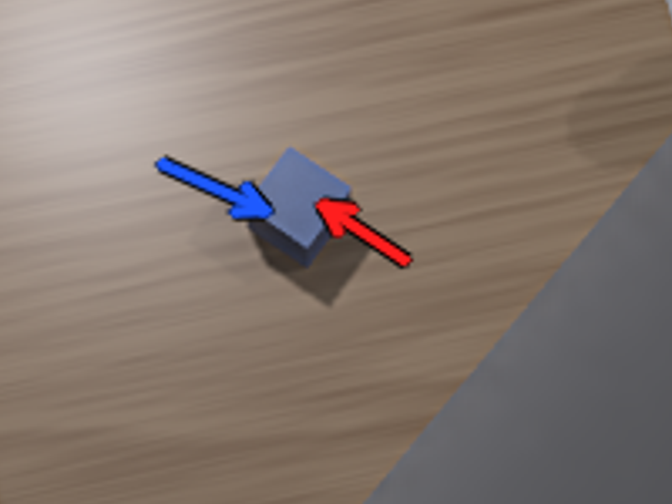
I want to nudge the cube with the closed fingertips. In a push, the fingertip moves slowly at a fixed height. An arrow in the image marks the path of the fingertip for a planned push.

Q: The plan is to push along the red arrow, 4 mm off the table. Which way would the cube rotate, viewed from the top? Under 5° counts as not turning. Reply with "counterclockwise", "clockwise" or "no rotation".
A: counterclockwise

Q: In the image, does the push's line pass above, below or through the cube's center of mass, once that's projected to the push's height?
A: Above it

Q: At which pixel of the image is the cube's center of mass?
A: (298, 208)

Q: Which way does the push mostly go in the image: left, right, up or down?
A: left

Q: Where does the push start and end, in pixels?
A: From (405, 260) to (323, 205)
